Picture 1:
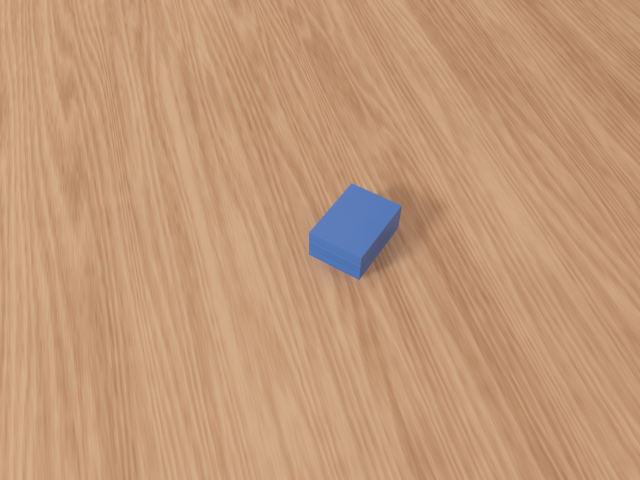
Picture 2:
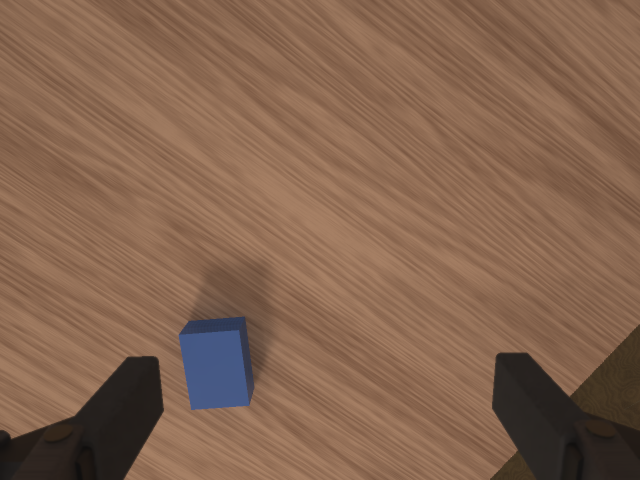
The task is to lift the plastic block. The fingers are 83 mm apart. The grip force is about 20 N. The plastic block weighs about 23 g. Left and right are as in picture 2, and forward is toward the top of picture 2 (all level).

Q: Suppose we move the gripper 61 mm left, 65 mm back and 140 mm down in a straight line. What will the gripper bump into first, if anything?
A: The table
